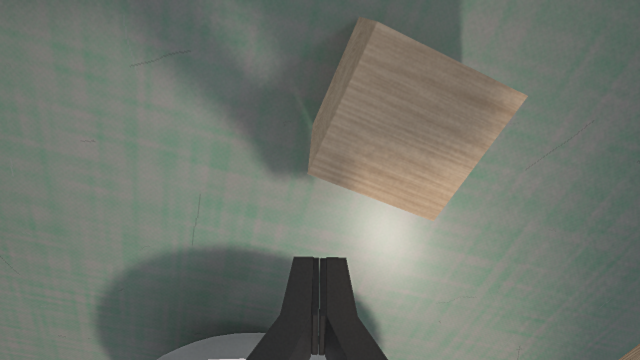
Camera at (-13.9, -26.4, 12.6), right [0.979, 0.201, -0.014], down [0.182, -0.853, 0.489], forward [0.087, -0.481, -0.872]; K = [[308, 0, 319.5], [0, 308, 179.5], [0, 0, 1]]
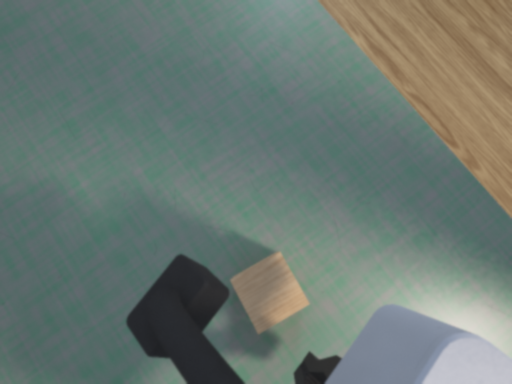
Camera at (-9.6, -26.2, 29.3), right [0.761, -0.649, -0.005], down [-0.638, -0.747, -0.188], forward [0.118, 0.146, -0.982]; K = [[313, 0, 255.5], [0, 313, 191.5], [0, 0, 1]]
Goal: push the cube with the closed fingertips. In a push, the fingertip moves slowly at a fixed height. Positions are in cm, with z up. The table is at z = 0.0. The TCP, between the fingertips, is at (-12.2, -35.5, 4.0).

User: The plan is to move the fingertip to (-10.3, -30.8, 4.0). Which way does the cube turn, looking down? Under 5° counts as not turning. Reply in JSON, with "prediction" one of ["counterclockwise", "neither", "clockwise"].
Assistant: {"prediction": "counterclockwise"}
